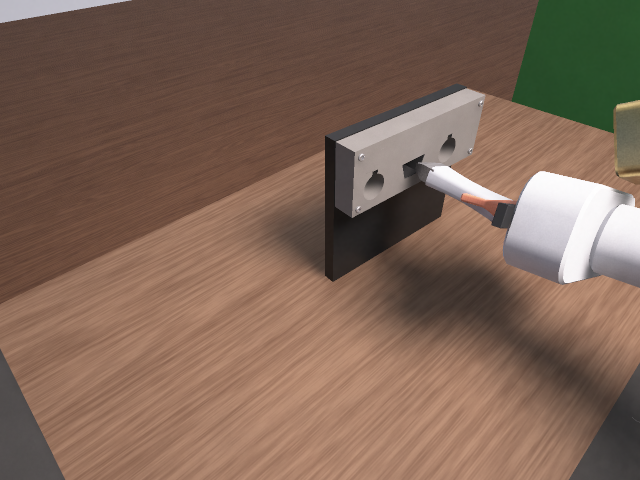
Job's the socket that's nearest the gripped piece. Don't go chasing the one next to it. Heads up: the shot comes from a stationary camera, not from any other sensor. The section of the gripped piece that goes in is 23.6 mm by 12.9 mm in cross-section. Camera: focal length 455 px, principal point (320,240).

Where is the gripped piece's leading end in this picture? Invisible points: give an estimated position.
(419,166)
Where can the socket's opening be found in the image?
(412,167)
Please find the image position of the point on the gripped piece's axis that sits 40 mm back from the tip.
(461,188)
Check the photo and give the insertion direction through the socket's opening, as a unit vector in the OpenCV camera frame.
[-0.64, -0.49, 0.59]
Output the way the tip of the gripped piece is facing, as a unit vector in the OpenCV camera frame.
[-0.62, -0.50, 0.60]
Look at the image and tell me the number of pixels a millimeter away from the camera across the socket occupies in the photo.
0.7
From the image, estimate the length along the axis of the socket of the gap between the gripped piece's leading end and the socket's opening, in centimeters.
0.2 cm
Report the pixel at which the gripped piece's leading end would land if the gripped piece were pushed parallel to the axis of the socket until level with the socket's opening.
(417,165)
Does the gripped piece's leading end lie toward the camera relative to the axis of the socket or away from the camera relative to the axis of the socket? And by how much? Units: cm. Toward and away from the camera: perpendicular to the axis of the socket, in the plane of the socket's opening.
Away, 0.5 cm
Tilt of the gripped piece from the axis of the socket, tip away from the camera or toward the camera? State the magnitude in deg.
Away, 1°
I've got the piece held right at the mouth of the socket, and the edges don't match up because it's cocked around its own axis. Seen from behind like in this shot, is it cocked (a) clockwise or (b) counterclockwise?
a
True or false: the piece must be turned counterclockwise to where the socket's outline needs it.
True
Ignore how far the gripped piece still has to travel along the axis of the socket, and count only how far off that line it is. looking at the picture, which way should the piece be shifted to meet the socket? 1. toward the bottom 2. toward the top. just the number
1
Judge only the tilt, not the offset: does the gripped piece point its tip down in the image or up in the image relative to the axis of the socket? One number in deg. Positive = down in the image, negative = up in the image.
-1
